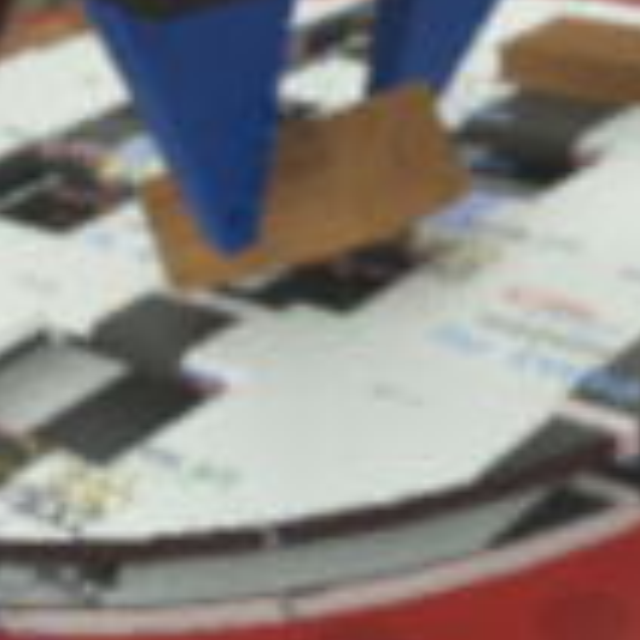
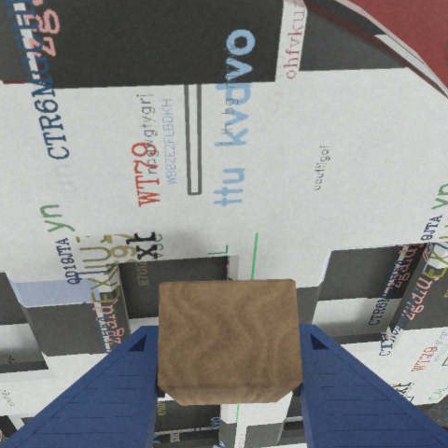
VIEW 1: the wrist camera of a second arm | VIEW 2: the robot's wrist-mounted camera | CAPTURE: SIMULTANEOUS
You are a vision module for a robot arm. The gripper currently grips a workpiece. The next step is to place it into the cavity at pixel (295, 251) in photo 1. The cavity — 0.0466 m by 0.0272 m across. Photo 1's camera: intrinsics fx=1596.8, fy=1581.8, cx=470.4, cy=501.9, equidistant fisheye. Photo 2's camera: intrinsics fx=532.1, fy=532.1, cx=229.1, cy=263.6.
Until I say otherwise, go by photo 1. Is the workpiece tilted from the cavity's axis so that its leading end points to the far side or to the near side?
near side
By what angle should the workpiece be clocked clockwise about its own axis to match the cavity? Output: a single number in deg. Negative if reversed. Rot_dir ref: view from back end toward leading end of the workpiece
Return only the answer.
3
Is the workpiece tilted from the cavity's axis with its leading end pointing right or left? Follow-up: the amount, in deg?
12° right
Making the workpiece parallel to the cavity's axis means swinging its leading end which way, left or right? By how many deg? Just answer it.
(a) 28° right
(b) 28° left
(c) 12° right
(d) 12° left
d
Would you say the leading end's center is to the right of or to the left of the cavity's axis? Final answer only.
right
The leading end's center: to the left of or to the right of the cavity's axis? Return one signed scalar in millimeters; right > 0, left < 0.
3.9
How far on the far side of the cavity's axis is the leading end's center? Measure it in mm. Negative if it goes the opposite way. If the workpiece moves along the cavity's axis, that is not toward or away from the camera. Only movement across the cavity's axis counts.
-20.8
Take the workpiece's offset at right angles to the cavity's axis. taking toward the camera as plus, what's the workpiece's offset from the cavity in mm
+20.8 mm
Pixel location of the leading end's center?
(318, 247)
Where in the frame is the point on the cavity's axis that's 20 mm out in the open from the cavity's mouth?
(280, 147)
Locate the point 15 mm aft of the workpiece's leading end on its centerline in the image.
(286, 162)
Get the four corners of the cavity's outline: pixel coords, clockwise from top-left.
(152, 256), (255, 201), (445, 247), (343, 309)
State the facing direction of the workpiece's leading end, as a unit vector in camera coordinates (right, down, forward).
[0.33, 0.90, 0.27]
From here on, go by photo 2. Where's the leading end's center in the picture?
(226, 307)
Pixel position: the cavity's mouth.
(177, 320)
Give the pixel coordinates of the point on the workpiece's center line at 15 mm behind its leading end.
(228, 371)
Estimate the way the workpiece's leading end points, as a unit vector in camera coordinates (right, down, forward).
[-0.03, -0.95, 0.31]
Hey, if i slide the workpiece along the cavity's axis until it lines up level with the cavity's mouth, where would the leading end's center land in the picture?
(222, 276)
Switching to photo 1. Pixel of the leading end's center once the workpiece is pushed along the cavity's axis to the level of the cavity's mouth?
(325, 298)
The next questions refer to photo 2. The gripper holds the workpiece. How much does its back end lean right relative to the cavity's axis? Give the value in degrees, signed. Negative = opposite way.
-5
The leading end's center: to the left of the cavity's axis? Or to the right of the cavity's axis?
right
